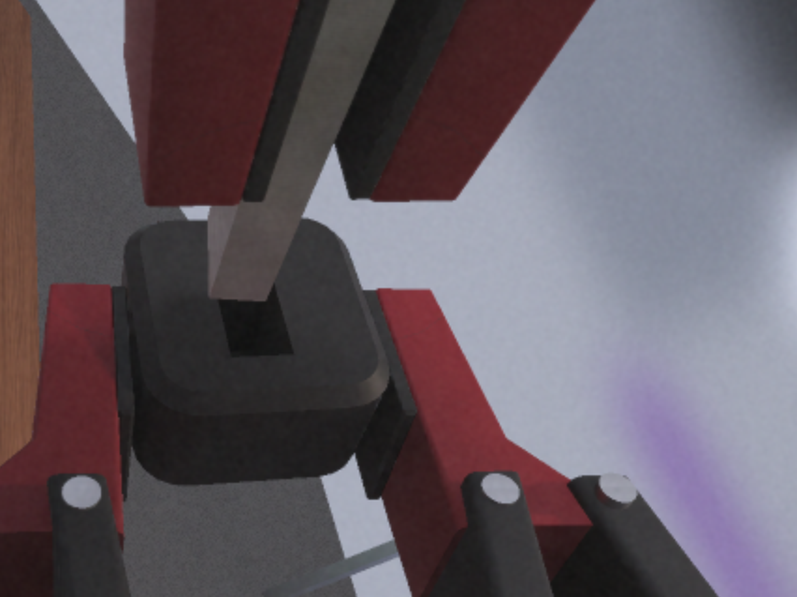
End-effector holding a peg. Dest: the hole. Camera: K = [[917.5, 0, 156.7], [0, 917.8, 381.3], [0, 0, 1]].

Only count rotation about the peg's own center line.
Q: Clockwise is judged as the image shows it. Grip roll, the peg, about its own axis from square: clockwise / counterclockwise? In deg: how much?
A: Clockwise, 7°
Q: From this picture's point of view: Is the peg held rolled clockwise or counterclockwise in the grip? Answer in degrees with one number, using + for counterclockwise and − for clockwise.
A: -7
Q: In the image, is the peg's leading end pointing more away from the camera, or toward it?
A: Away
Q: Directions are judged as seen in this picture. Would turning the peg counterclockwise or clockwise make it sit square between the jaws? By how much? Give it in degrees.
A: Counterclockwise, 7°
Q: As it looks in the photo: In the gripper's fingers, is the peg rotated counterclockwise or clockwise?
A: Clockwise
